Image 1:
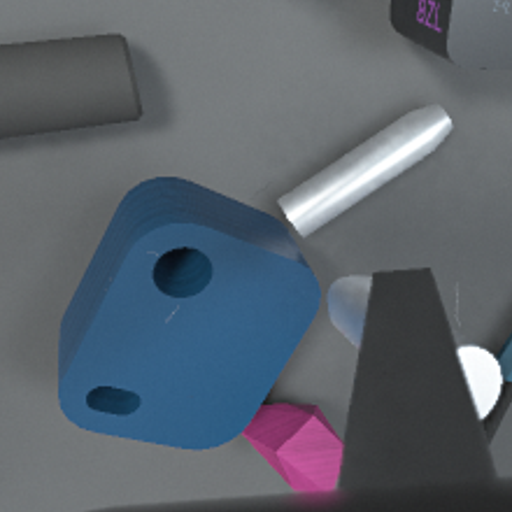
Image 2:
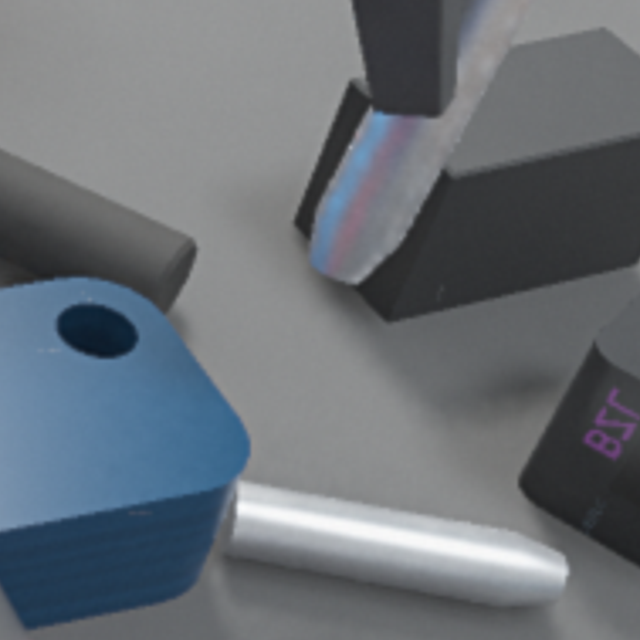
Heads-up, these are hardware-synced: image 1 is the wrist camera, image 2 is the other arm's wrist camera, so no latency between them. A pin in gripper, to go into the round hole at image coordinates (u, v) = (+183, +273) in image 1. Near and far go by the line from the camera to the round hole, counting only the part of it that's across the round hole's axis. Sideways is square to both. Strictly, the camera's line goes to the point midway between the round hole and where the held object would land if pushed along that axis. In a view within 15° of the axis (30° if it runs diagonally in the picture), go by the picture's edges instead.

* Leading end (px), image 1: (346, 295)
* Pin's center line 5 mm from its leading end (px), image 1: (355, 303)
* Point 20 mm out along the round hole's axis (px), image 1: (197, 325)
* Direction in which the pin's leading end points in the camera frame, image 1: [-0.40, -0.24, 0.89]
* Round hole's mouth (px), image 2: (96, 330)
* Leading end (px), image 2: (335, 267)
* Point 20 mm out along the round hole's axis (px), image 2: (129, 228)
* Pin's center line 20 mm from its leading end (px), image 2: (405, 138)
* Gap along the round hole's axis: 26 mm
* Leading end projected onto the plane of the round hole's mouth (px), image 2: (278, 403)
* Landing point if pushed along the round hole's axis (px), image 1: (307, 234)
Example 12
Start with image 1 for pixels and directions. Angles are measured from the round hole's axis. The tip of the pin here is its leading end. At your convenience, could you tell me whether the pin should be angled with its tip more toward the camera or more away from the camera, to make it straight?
Toward
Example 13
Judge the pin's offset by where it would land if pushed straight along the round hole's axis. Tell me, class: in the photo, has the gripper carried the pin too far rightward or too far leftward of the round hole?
It has carried it too far rightward.
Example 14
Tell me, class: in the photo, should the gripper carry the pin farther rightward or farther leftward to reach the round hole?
It should carry it farther leftward.
